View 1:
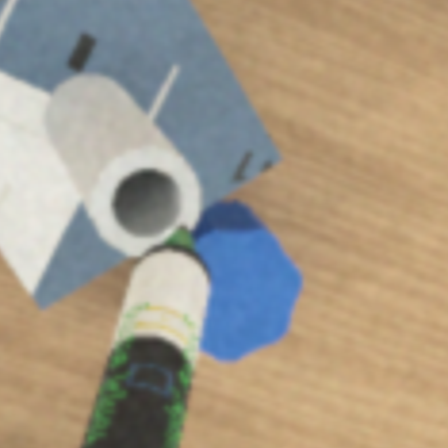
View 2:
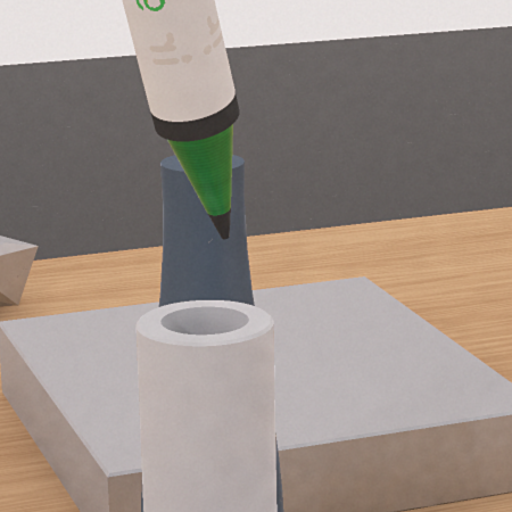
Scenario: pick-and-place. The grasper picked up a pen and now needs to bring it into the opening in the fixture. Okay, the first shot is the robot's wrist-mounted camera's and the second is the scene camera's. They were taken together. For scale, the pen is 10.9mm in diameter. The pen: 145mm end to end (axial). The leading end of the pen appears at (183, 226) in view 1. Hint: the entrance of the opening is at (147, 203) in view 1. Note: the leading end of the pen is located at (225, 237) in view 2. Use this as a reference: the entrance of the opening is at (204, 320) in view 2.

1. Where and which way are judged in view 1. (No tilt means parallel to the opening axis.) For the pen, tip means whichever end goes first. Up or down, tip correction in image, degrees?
Down 7°
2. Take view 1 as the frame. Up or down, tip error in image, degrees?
Up 7°
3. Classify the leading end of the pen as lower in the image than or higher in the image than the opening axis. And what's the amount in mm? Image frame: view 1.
0 mm
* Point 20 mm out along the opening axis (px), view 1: (174, 244)
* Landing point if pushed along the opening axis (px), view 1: (168, 205)
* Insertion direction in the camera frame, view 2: [0.01, 0.94, 0.33]
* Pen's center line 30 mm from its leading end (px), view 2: (176, 33)
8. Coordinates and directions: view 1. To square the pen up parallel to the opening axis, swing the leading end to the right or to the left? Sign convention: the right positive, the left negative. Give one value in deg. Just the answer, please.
-18
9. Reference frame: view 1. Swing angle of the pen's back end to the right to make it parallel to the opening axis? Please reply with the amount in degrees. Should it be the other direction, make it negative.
18
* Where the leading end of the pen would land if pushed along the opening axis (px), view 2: (227, 315)
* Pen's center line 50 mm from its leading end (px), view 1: (143, 395)
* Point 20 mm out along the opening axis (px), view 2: (200, 173)
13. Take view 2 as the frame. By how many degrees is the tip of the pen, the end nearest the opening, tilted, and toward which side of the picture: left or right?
10° to the right
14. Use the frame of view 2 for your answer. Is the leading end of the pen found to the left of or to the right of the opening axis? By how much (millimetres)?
Right, 3 mm
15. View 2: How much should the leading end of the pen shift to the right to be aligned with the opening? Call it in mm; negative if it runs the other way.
-3
